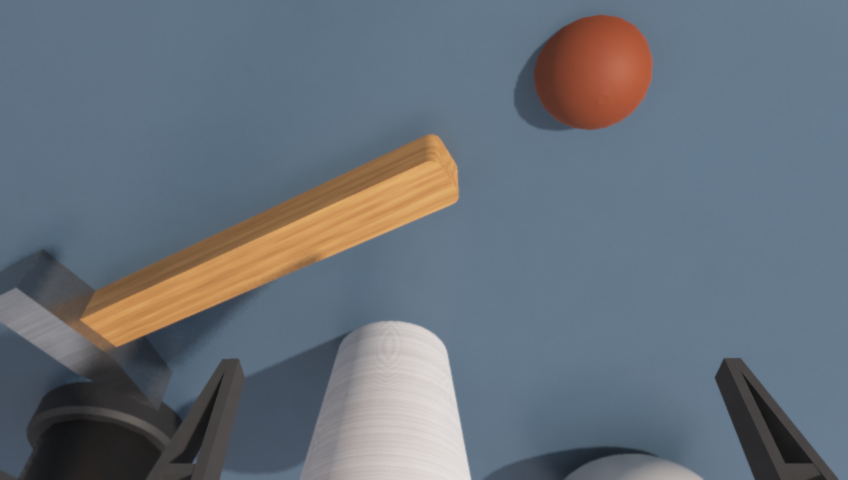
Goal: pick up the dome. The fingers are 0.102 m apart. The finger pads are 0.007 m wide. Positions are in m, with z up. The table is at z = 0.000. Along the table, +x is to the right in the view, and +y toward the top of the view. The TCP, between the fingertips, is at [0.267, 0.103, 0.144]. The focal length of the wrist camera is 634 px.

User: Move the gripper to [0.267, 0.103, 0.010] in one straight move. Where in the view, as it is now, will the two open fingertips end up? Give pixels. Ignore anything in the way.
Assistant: [321, 78] and [594, 76]

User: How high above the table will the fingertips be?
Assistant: 0.010 m

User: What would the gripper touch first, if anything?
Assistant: The dome

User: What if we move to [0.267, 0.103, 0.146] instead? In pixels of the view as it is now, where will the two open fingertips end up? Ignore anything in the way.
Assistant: [240, 375] and [722, 375]

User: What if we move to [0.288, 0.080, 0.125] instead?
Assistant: [356, 361] and [748, 361]

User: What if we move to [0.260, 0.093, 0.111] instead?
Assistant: [252, 289] and [638, 288]

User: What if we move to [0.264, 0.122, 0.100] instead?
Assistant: [257, 177] and [670, 176]

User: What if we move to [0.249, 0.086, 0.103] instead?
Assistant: [221, 289] and [584, 288]

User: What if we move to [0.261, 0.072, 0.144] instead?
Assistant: [242, 446] and [657, 446]
